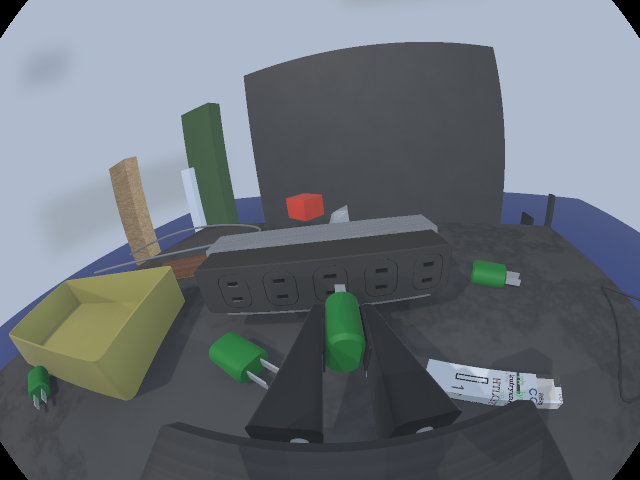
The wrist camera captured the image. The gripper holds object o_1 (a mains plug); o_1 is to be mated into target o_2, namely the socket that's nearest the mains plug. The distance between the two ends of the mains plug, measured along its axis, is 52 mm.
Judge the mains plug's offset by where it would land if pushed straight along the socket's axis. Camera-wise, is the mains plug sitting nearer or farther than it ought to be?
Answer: farther

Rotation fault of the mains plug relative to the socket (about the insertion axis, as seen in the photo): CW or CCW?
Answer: CW

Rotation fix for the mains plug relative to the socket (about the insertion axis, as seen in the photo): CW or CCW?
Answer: CCW

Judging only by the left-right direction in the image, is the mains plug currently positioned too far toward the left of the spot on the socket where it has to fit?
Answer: No

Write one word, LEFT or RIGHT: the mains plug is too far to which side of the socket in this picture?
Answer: RIGHT

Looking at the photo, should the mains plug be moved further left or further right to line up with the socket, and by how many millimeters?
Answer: Further left, 4.8 mm
